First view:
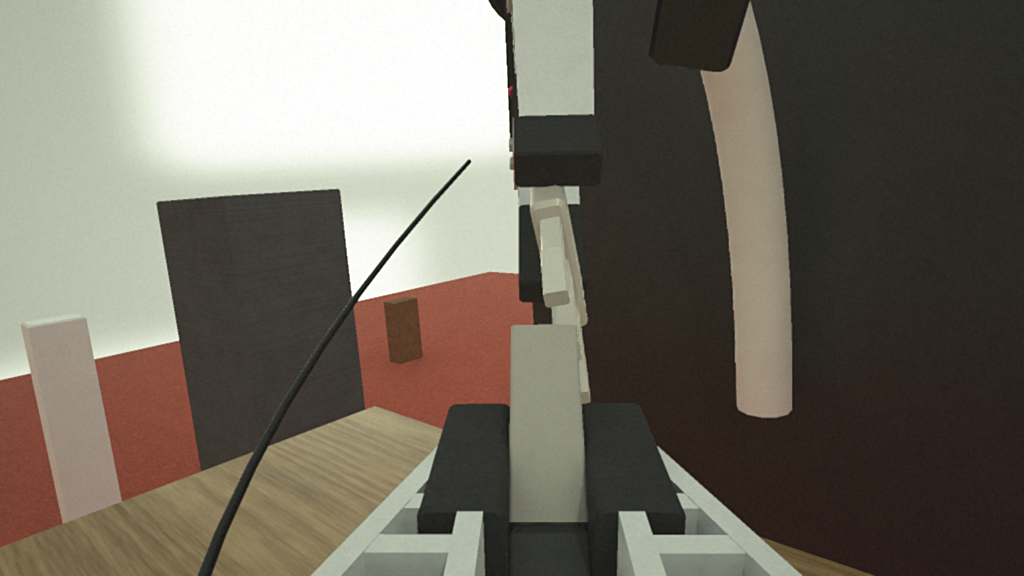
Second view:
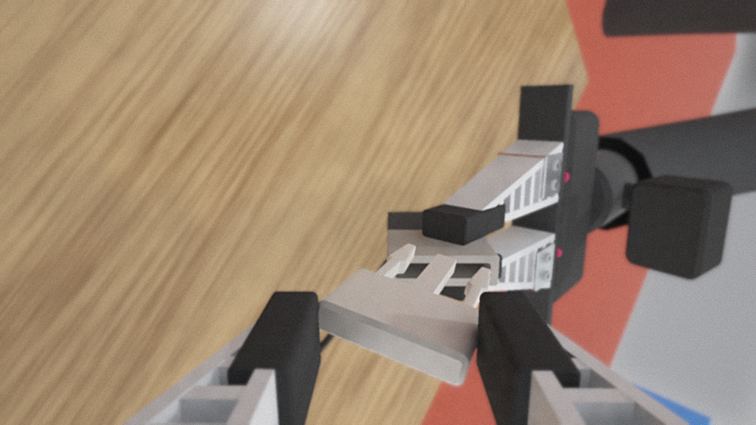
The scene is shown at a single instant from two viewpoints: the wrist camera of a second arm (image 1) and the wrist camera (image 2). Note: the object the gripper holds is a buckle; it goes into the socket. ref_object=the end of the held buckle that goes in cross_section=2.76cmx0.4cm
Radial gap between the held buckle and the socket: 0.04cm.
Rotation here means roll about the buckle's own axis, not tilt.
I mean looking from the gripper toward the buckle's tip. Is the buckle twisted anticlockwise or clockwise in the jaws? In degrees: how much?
11 deg clockwise

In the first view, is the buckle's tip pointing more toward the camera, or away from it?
toward

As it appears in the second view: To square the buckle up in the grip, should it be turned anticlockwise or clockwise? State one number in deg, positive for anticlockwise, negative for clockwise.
11

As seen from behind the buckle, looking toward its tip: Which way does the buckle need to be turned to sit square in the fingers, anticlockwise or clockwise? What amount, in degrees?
11 deg anticlockwise
